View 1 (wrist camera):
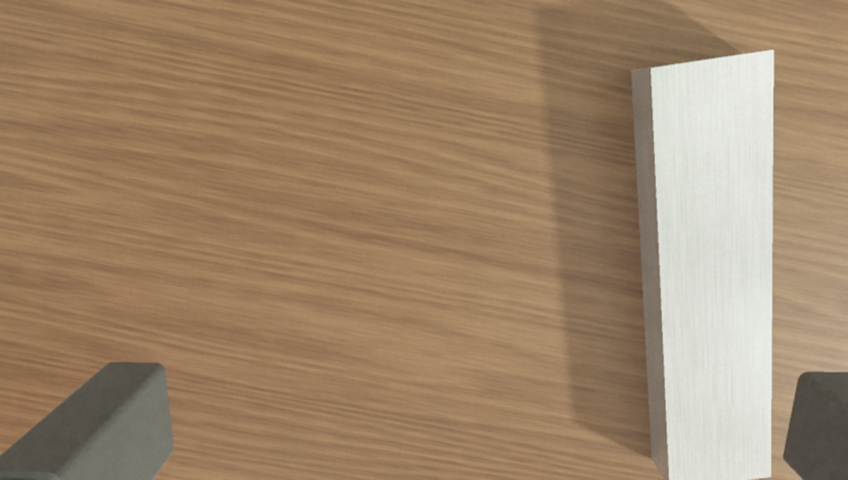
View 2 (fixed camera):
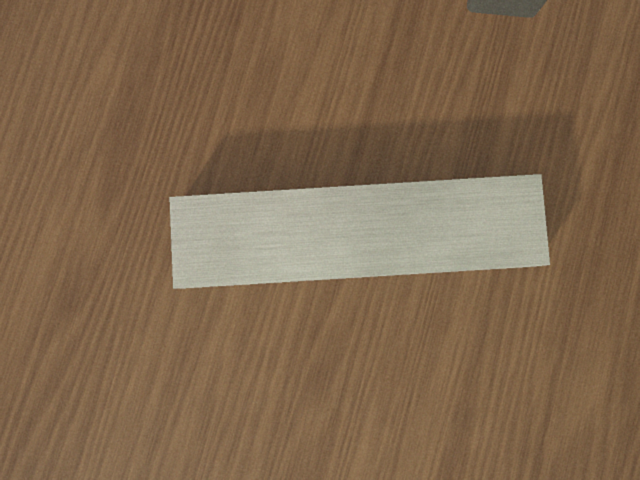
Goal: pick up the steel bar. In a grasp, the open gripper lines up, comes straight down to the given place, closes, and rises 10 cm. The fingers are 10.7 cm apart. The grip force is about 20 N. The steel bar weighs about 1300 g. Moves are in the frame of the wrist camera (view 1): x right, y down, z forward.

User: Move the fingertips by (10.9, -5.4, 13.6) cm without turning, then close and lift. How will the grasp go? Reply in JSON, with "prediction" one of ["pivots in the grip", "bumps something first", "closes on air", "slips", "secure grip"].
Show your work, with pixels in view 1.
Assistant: Open fingertips: (582, 180) and (843, 183)
Their height above the table: 0.7 cm
Way in: clear.
The fingers overlap it by 1.4 cm from their tips.
Width at the pads: 4.6 cm
Once gripped, the pads press on it about 5° from head-on.
Weight: about 1300 g
Center of mass: (704, 283), 4.3 cm horizontally from the middle of where it's gripped
That's more twist than the pads can resist.
Answer: {"prediction": "pivots in the grip"}

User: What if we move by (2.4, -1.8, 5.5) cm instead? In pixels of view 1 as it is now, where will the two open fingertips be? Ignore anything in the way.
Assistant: (350, 281) and (748, 287)
